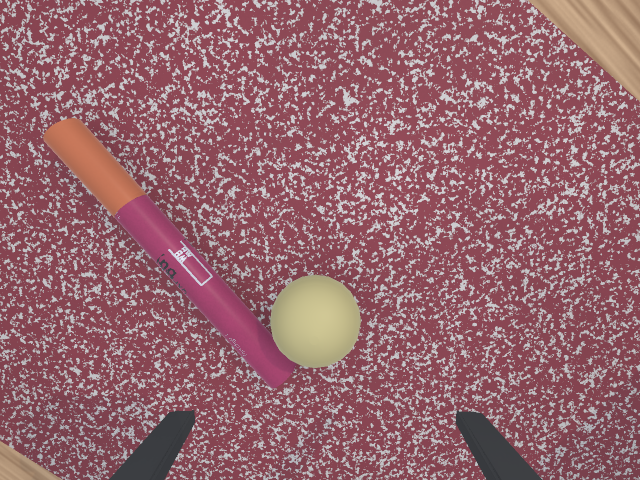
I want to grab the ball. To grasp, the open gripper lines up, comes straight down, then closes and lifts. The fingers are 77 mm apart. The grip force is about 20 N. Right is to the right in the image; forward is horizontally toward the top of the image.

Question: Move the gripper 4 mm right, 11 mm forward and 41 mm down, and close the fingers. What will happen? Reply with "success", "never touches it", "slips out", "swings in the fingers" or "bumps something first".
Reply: success

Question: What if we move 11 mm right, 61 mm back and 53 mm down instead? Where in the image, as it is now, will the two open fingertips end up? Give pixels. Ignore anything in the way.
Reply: [266, 457] and [428, 458]

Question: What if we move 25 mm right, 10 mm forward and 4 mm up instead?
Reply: [275, 395] and [553, 396]

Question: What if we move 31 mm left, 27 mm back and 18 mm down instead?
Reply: [133, 449] and [346, 450]

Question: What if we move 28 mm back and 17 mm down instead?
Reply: [217, 454] and [432, 455]
